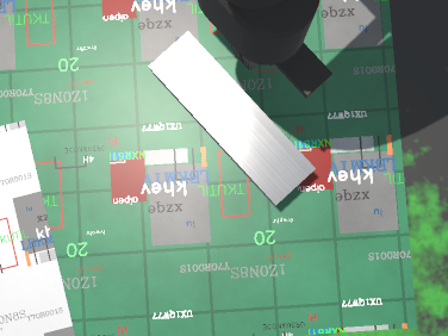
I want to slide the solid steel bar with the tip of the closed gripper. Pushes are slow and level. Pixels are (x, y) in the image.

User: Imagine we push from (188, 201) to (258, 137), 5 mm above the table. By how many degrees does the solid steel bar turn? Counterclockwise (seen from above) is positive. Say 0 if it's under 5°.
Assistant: 25
